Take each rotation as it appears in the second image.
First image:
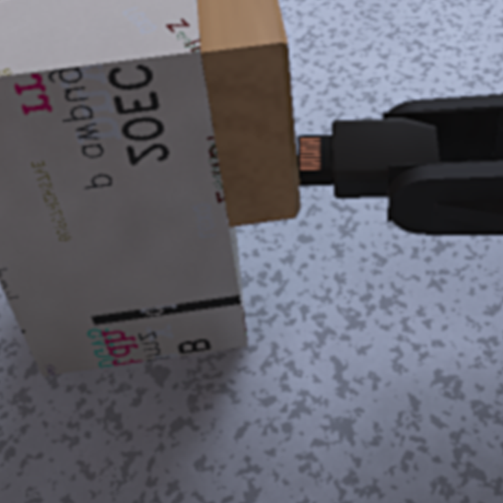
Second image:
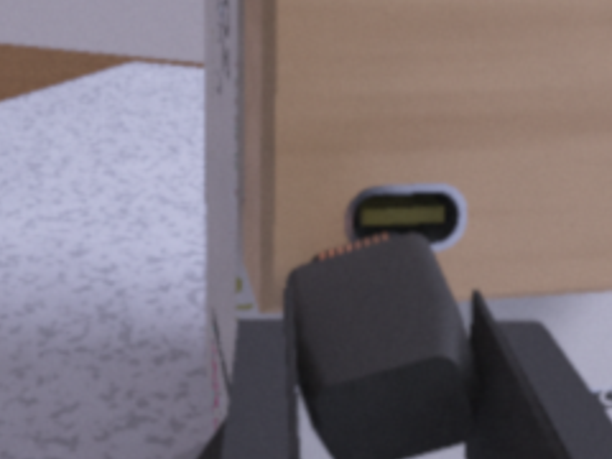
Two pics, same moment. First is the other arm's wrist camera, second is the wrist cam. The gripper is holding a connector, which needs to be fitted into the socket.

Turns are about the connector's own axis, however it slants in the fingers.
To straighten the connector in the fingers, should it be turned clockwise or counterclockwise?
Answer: clockwise
